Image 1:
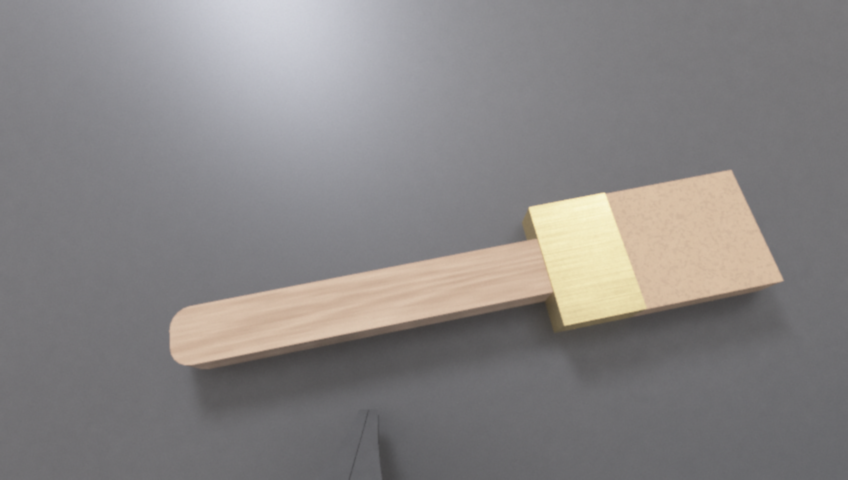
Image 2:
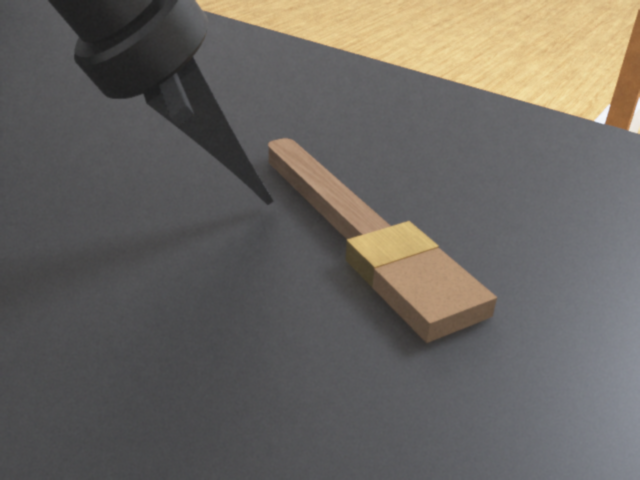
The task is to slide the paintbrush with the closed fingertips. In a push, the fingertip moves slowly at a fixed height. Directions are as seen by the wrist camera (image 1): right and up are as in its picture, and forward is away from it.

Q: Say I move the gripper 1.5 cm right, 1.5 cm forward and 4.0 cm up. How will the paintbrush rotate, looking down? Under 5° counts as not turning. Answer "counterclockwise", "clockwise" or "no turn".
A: clockwise

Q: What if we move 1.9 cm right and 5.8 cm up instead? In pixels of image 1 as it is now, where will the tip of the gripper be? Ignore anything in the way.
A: (431, 220)

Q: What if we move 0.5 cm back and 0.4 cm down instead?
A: (366, 433)

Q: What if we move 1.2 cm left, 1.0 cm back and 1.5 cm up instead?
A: (321, 373)
